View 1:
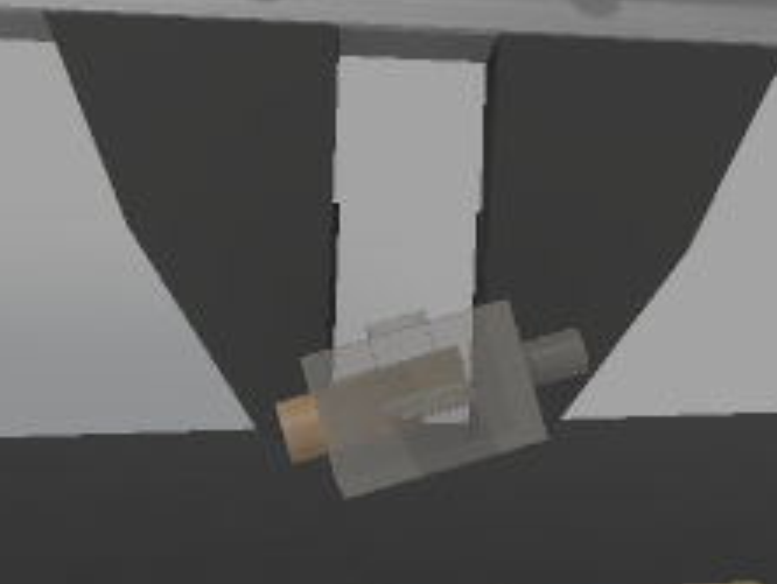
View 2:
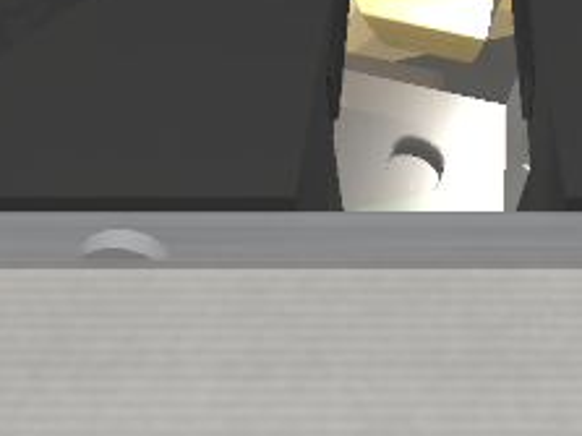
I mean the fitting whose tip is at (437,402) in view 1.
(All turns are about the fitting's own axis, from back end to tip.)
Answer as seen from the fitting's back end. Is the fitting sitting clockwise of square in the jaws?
Yes

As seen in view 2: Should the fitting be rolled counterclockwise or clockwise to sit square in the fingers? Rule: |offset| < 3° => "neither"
Counterclockwise

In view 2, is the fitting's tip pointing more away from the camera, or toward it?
Away

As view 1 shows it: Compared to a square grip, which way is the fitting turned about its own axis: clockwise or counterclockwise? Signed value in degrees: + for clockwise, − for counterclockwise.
-18
